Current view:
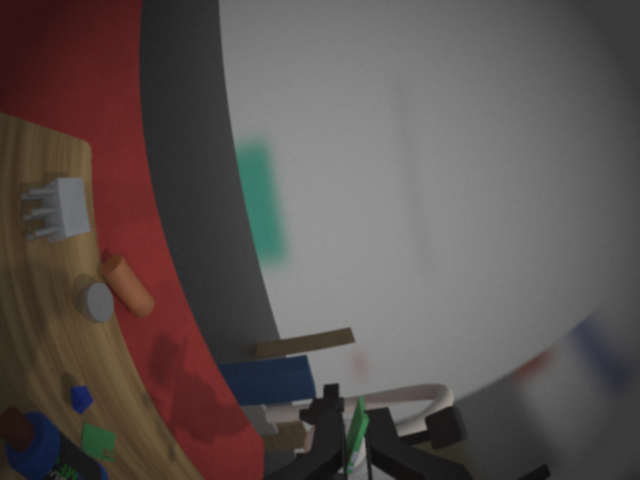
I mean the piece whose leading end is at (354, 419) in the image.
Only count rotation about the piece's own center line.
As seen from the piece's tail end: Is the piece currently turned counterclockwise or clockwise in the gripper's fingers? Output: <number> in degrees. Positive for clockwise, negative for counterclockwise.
18
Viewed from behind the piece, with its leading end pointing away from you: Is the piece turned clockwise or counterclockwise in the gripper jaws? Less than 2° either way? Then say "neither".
Clockwise
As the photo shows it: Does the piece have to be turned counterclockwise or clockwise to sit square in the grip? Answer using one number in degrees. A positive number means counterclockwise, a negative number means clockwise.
18
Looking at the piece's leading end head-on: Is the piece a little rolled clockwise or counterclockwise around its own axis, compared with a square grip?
Counterclockwise
